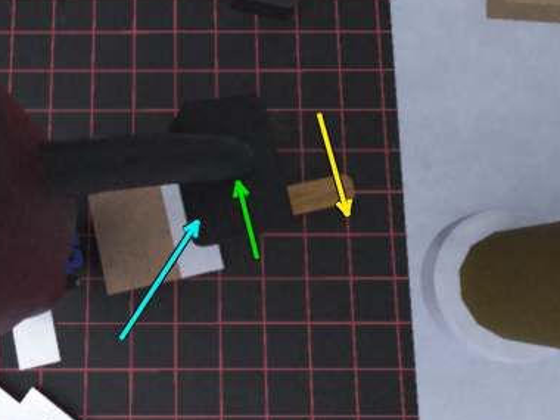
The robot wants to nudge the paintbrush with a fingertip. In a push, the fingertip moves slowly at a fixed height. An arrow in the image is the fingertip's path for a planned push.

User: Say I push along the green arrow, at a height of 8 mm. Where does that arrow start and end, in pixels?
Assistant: From (256, 256) to (238, 182)

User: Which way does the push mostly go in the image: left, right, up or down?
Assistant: up

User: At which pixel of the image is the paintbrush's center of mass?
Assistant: (196, 222)

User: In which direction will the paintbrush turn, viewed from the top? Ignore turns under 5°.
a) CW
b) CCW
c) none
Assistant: b
